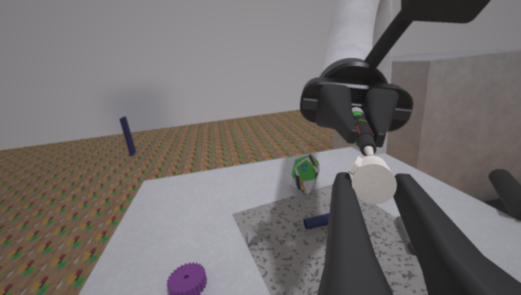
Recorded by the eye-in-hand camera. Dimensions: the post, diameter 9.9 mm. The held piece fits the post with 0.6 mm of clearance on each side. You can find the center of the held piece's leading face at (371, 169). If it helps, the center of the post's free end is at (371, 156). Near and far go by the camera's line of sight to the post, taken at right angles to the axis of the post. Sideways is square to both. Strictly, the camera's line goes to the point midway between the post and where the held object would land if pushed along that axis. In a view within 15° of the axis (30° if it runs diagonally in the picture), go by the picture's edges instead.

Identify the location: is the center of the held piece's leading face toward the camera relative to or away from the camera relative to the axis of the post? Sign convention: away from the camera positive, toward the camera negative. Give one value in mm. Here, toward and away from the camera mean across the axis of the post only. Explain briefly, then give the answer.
Leading end at (371, 169), post at (371, 156)
Gap along the axis ≈ 16.1 mm
Pushed straight on, it lands at (366, 155)
Its miss has a component of 2.9 px toward the camera
Scale that way ≈ 1.57 px/mm
Offset = 2.9 / 1.57 = 1.8 mm
So: -1.8
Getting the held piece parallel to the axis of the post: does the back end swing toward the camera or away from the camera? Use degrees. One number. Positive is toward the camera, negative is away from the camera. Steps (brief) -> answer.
If it were straight, the held piece would be seen about 32° from end-on
It's seen about 7° from end-on
Its back end leans 32 - 7 = 25° toward the camera, so its leading end points away from the camera
So: -25
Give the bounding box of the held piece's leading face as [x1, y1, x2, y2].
[357, 155, 387, 183]
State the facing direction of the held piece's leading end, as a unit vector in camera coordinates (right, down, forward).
[0.40, -0.04, 0.91]
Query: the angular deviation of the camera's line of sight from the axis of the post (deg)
29°
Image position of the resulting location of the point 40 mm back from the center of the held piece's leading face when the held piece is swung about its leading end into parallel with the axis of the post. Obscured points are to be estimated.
(391, 225)
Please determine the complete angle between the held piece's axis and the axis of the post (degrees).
25°
